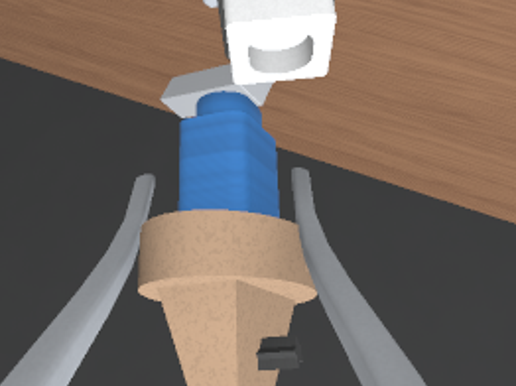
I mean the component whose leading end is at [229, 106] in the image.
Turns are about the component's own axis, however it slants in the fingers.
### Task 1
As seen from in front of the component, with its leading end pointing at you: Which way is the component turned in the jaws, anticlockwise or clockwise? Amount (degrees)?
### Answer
Clockwise, 19°
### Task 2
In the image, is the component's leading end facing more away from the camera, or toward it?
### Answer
Away
